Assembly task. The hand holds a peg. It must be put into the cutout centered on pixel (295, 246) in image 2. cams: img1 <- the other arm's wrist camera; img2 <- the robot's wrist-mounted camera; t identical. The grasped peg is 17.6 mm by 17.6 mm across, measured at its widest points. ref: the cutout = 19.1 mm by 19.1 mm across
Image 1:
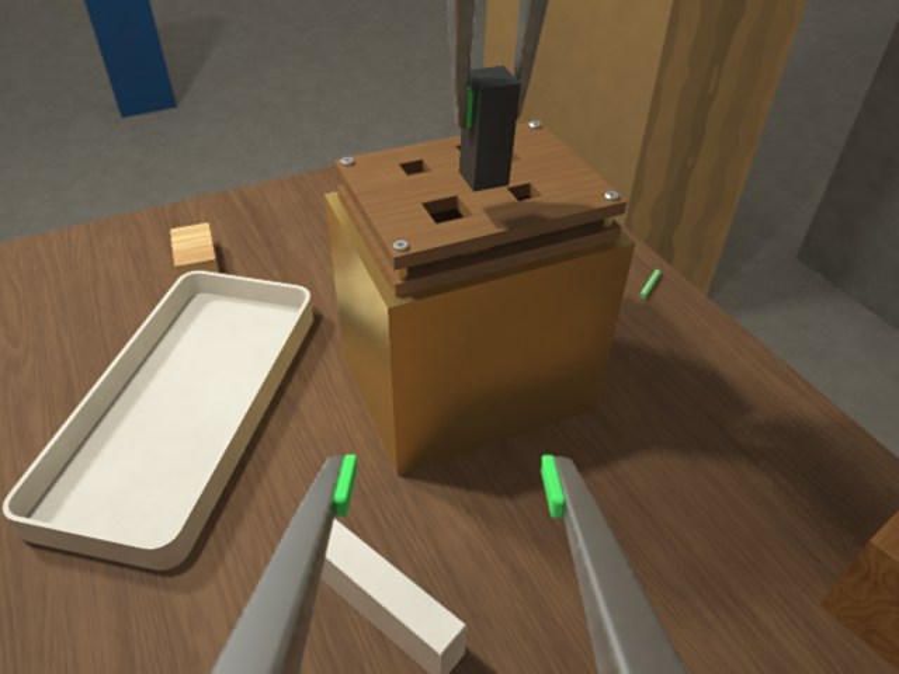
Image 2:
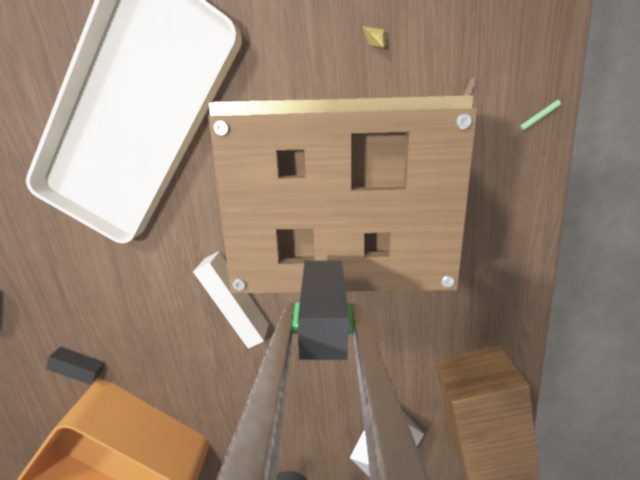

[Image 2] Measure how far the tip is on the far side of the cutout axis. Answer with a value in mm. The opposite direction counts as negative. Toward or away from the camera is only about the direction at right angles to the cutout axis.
6.4
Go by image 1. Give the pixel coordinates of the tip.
(483, 178)
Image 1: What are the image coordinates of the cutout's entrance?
(446, 209)
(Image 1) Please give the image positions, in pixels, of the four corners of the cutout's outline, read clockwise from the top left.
(420, 203), (457, 195), (473, 215), (435, 224)
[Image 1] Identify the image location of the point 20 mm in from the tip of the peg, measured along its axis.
(487, 139)
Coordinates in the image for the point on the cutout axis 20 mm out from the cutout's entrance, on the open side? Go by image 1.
(447, 172)
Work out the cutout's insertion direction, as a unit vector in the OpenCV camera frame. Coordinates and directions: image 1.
[-0.02, 0.73, 0.69]
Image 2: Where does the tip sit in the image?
(323, 277)
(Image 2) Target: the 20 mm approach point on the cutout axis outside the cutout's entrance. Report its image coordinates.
(291, 261)
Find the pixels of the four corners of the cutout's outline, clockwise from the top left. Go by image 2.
(275, 229), (313, 228), (314, 263), (278, 264)
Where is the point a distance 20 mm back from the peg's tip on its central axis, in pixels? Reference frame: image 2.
(323, 298)
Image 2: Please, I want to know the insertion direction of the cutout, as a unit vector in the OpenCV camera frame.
[0.02, -0.34, 0.94]
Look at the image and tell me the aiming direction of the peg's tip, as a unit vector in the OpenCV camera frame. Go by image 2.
[0.00, -0.36, 0.93]
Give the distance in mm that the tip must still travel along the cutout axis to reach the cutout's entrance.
18.4 mm
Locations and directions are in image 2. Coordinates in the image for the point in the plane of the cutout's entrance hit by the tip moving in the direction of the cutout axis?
(323, 262)
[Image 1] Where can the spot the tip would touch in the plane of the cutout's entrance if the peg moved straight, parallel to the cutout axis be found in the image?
(481, 212)
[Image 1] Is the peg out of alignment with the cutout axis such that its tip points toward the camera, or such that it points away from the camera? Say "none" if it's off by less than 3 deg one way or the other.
none
